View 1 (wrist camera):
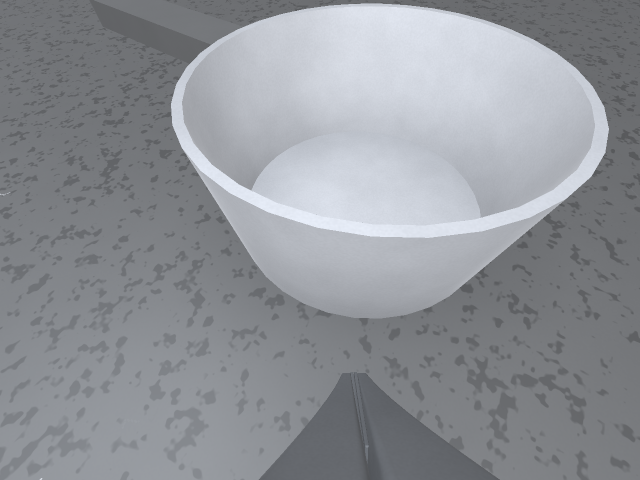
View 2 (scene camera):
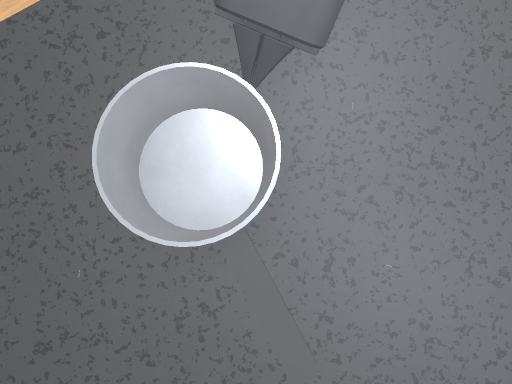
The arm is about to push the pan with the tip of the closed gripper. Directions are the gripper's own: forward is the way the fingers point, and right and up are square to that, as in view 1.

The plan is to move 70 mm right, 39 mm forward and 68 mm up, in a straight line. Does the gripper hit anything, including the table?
Yes

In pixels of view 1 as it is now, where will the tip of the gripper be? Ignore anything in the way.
(516, 175)

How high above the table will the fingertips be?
33 mm
